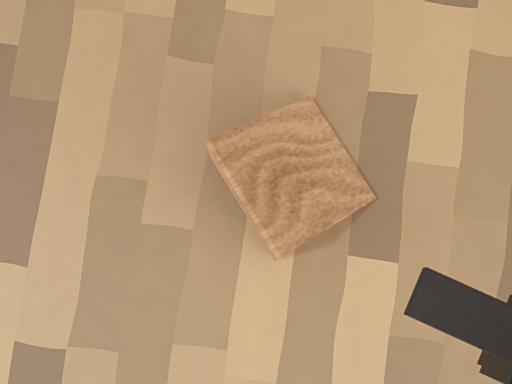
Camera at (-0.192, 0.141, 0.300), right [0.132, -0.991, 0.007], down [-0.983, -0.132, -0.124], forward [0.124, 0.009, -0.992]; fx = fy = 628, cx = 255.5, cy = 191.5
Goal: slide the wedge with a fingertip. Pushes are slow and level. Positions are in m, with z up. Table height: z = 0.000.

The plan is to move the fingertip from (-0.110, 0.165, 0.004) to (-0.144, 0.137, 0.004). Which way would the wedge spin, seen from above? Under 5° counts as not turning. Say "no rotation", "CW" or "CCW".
no rotation
